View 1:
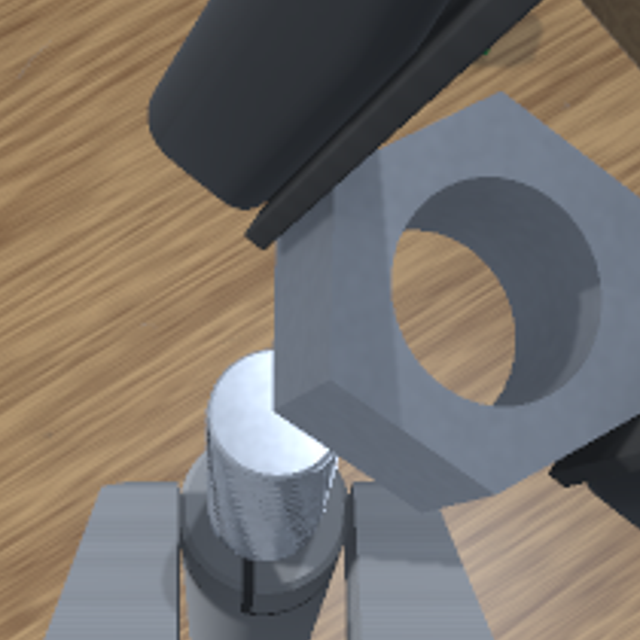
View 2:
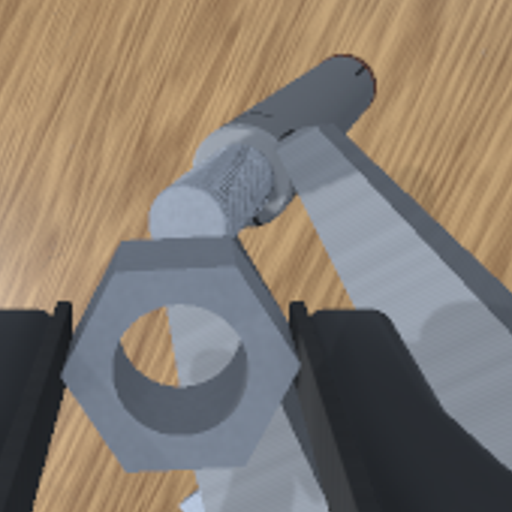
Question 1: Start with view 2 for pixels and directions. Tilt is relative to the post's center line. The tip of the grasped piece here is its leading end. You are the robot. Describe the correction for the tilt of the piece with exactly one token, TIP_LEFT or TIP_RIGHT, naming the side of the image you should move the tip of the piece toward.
TIP_RIGHT
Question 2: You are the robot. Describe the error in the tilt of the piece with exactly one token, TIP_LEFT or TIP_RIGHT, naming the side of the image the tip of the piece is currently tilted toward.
TIP_LEFT
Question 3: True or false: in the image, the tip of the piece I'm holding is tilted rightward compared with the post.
False
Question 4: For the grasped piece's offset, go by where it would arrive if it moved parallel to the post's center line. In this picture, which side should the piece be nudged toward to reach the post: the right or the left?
It should be nudged toward the left.
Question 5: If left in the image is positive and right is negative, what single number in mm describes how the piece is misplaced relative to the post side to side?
-8.0 mm
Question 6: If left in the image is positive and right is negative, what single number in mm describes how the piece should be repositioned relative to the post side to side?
+8.0 mm
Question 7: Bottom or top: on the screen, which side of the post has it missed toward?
bottom
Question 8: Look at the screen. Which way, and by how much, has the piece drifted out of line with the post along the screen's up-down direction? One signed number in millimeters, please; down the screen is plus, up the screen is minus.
+0.8 mm
